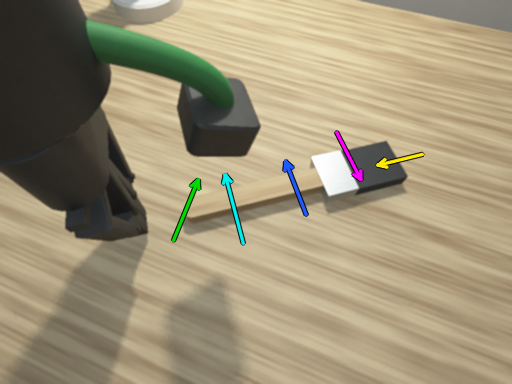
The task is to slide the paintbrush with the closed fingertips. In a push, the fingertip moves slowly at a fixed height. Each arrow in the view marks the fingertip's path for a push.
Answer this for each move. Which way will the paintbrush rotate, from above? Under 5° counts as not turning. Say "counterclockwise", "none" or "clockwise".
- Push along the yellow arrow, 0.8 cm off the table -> none
